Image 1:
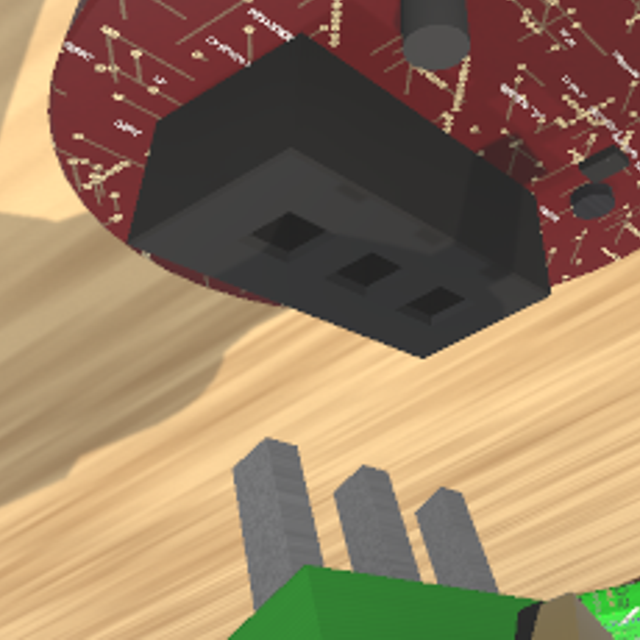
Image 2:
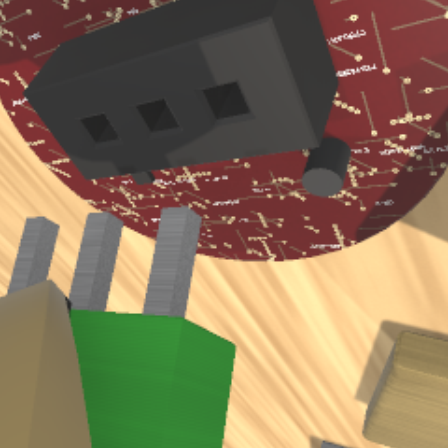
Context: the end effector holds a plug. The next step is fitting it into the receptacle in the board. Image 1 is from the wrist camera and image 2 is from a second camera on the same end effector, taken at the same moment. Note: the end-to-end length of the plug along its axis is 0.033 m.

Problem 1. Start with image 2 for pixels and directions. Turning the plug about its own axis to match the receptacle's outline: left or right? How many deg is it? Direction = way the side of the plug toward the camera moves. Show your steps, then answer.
Across its leading end, its midline runs from (34, 222) to (194, 212)
Matched to the receptacle, that would run from (36, 223) to (193, 210)
So it's rolled about 2° right
=> left, 2°
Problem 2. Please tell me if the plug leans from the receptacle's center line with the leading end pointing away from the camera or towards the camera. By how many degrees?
towards, 13°
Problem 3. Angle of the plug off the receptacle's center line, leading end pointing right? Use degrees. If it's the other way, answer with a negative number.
-16
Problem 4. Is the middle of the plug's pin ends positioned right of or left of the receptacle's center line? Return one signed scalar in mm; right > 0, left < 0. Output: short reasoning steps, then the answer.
Leading end at (105, 217), receptacle at (155, 119)
Gap along the axis ≈ 21.0 mm
Pushed straight in, it lands at (160, 118)
Its miss has a component of 3.3 px right
Scale that way ≈ 6.41 px/mm
Offset = 3.3 / 6.41 = 0.5 mm
=> 0.5
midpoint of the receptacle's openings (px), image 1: (368, 275)
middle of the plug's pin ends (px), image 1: (360, 481)
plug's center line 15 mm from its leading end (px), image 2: (82, 325)
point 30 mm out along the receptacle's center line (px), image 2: (73, 269)
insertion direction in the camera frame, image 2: [0.39, -0.77, 0.50]
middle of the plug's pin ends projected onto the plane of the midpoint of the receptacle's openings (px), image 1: (363, 273)
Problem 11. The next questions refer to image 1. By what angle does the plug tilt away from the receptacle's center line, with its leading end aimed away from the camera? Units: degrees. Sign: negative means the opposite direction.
14
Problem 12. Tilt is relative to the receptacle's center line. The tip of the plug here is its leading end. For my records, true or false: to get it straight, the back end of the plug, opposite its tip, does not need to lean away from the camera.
False
